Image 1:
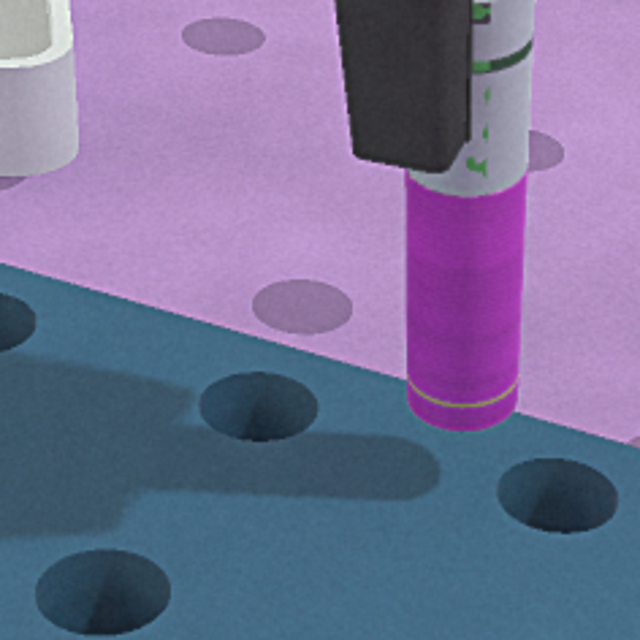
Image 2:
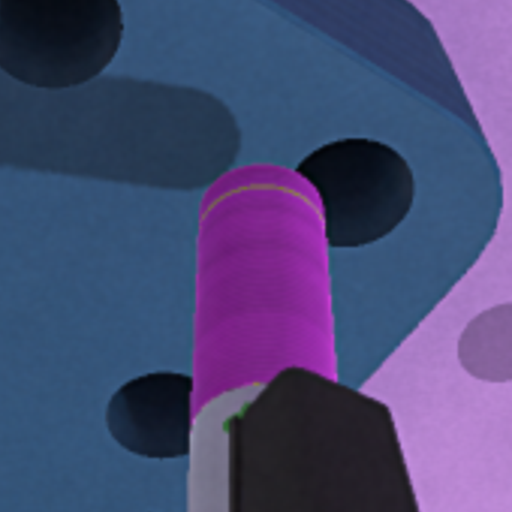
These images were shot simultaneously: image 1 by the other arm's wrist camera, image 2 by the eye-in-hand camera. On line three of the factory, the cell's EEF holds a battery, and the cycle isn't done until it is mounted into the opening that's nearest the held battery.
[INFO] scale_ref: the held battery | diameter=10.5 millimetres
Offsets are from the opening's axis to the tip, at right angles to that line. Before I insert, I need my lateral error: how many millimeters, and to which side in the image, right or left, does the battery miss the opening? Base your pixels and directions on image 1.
10.1 mm, left
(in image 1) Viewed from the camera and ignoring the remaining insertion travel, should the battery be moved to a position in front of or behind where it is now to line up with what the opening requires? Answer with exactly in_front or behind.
in_front
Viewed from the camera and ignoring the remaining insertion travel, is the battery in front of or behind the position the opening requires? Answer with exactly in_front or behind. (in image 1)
behind
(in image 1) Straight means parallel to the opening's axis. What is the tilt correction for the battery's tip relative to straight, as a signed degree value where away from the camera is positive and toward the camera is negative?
-5°
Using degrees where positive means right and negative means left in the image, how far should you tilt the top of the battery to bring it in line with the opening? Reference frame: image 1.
3°
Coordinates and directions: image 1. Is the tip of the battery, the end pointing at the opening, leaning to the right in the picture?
Yes
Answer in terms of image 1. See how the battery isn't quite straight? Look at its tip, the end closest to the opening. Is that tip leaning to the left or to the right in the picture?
Right
